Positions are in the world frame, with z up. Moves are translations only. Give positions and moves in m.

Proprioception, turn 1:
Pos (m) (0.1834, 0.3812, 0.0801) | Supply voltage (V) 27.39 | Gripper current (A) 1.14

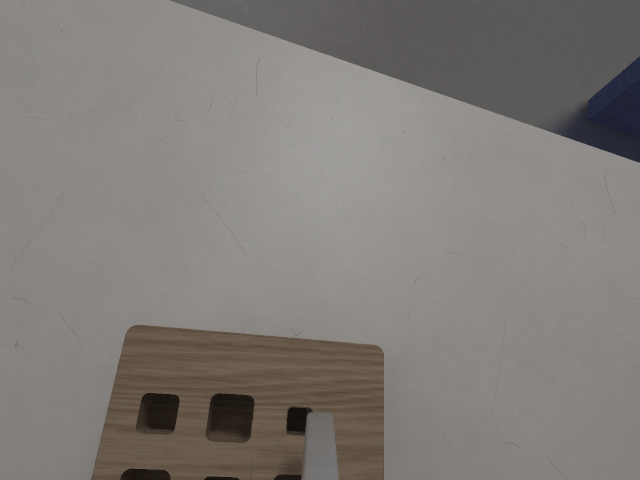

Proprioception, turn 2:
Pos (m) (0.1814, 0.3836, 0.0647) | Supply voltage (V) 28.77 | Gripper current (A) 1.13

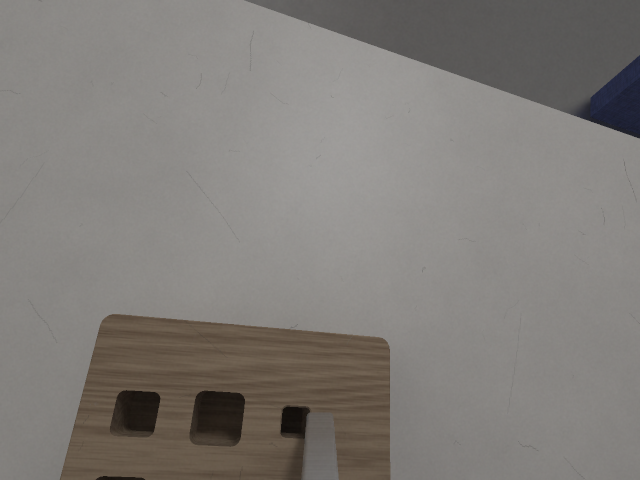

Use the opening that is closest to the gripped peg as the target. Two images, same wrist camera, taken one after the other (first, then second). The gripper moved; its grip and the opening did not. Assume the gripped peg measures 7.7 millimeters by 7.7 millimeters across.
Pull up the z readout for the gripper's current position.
0.0647 m
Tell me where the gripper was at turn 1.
(0.1834, 0.3812, 0.0801)
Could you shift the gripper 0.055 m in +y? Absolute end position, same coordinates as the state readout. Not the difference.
(0.1814, 0.4386, 0.0647)
